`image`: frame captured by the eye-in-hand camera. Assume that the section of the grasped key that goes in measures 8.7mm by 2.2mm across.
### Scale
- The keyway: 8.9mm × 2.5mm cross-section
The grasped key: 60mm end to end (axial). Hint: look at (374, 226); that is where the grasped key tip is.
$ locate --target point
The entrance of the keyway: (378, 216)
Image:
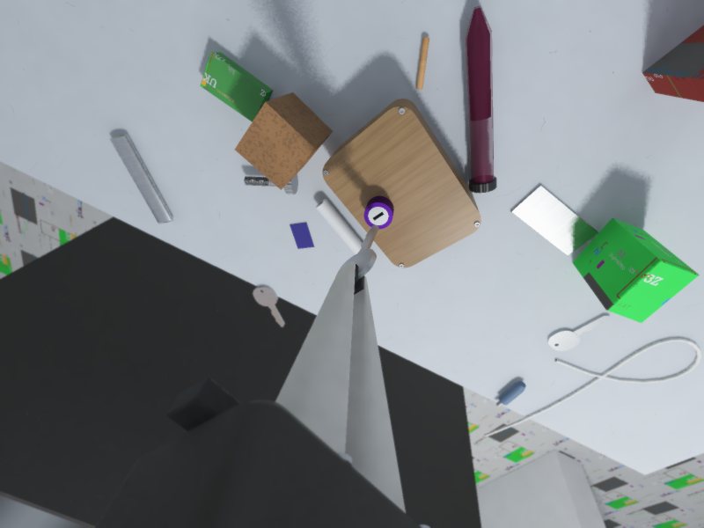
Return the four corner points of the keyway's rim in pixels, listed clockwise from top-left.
(372, 218), (382, 211), (384, 214), (374, 220)
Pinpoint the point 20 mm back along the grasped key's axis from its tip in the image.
(367, 242)
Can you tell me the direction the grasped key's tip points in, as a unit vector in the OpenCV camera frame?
[0.28, -0.59, 0.75]
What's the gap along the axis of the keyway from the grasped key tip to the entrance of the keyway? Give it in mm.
12.7 mm
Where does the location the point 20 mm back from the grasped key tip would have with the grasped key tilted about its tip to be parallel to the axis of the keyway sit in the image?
(370, 240)
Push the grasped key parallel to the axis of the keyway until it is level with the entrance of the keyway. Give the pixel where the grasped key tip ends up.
(376, 219)
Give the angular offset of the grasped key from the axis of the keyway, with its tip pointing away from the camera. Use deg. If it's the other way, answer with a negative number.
-5.8
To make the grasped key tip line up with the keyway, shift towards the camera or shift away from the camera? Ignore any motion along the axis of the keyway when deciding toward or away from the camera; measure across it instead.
Towards
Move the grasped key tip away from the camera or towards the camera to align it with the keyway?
Towards
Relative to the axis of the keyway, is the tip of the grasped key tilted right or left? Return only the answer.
Right
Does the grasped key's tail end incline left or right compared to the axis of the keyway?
Left
